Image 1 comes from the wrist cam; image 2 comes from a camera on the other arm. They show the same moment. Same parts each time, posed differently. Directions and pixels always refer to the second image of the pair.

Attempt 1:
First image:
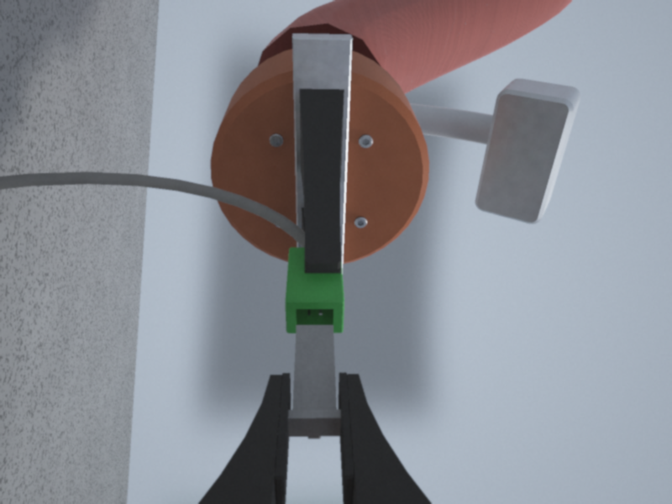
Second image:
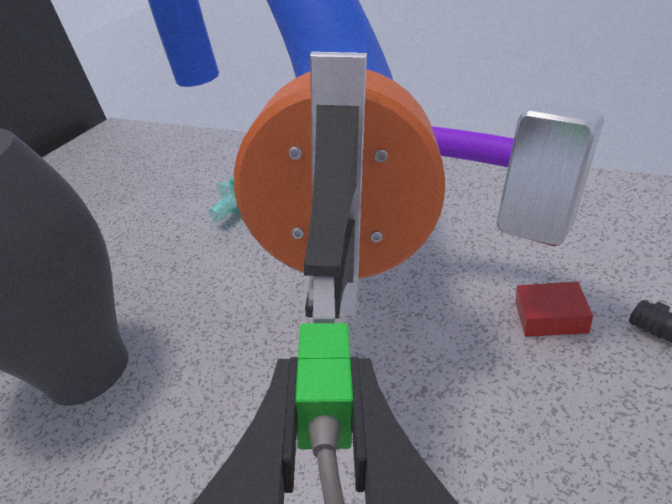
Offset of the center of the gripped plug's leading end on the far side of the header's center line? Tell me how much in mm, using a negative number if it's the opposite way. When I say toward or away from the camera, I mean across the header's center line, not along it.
0

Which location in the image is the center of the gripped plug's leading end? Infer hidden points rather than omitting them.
[324, 332]

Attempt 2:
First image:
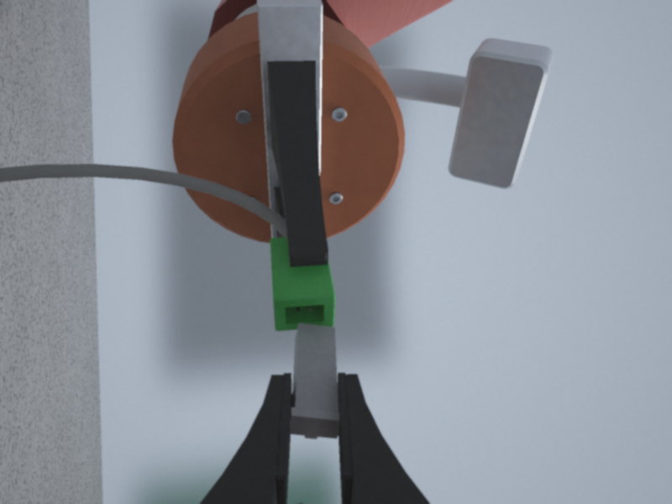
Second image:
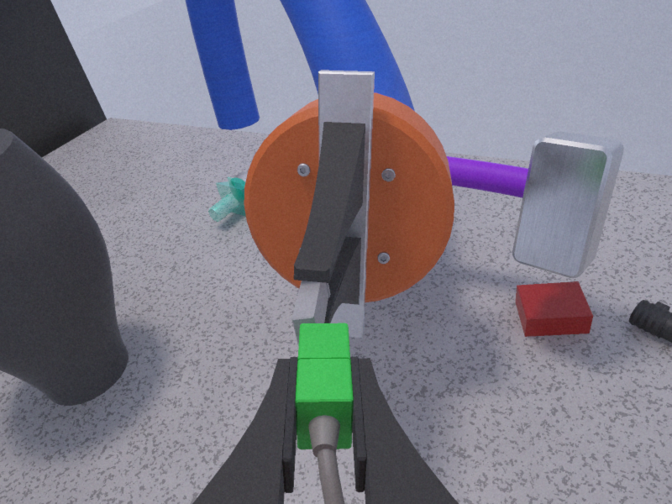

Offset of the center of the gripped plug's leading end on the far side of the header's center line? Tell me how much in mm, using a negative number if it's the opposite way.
-2

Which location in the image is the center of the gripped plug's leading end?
[306, 333]

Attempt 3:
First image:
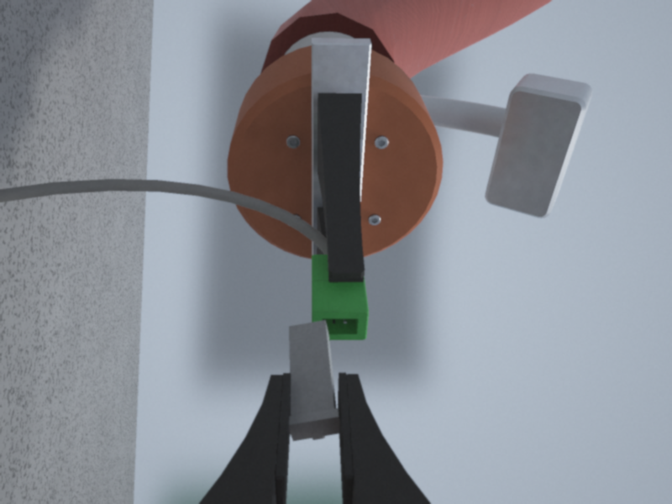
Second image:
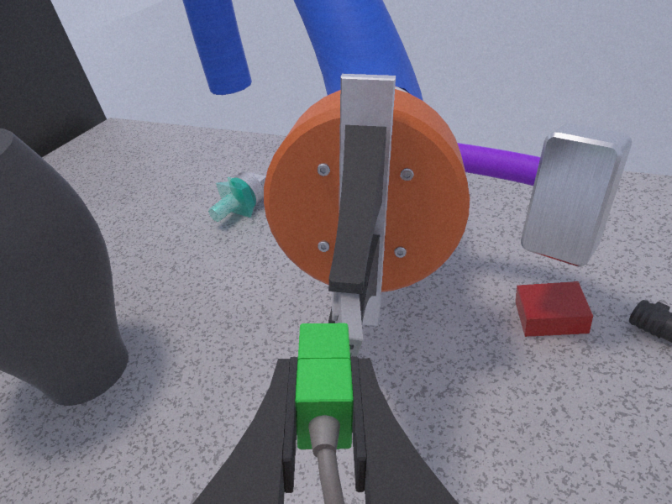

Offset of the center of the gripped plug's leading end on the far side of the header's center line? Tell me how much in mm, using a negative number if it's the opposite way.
8

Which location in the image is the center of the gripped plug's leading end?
[349, 351]
